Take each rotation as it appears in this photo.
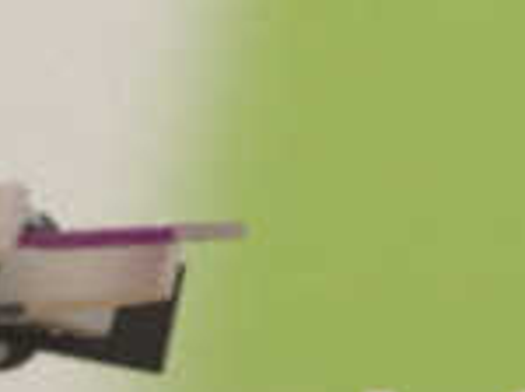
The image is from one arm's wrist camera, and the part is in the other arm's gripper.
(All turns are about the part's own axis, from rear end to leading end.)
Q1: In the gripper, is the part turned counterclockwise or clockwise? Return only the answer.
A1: Counterclockwise
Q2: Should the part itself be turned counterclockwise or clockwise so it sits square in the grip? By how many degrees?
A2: Clockwise, 16°
